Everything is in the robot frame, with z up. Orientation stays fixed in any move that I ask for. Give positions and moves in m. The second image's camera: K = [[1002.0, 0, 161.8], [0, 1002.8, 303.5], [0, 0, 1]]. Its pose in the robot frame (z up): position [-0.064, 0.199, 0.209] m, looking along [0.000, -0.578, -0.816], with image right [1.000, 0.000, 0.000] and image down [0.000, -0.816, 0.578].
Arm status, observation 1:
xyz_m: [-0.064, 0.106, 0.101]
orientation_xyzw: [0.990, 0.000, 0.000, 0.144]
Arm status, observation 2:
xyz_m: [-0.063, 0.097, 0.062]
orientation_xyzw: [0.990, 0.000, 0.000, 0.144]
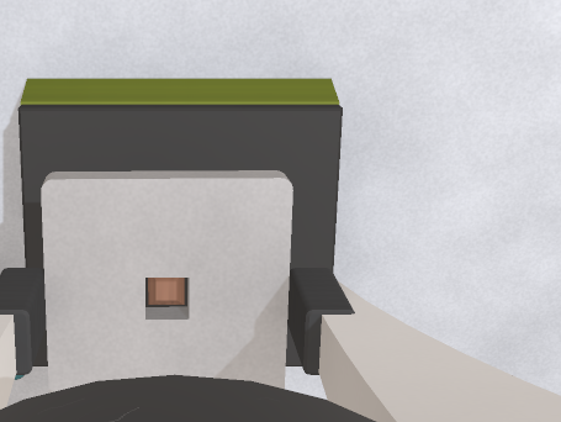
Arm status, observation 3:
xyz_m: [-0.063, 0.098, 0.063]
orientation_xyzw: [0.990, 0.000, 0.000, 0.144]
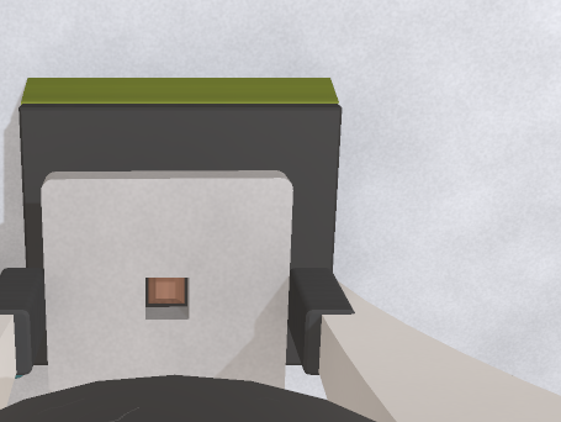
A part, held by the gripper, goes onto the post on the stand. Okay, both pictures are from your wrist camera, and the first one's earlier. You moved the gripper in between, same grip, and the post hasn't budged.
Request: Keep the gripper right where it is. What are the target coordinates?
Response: [-0.063, 0.098, 0.063]
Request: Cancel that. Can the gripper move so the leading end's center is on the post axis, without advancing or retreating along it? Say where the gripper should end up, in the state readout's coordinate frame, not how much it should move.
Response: [-0.063, 0.097, 0.063]
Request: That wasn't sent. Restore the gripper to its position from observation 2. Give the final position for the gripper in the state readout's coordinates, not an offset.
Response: [-0.063, 0.097, 0.062]
